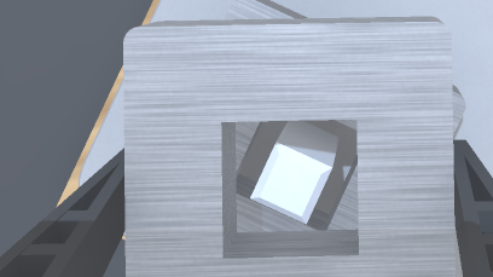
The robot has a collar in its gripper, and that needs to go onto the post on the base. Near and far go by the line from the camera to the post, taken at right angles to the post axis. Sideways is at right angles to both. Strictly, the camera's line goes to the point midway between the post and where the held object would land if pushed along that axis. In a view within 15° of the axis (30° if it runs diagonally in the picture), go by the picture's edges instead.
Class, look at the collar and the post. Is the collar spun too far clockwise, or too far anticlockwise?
anticlockwise

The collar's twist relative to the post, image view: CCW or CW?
CCW

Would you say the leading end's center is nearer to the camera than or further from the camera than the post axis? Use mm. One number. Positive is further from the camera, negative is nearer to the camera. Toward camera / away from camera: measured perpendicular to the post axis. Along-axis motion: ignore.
-5

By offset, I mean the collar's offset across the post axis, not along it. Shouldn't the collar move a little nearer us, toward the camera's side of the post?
No

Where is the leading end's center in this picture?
(298, 168)

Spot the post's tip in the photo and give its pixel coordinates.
(290, 185)

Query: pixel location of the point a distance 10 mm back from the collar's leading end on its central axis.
(290, 188)

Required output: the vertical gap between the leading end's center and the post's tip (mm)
5 mm

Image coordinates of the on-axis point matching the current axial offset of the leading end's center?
(286, 196)

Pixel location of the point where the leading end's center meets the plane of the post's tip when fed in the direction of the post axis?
(301, 159)
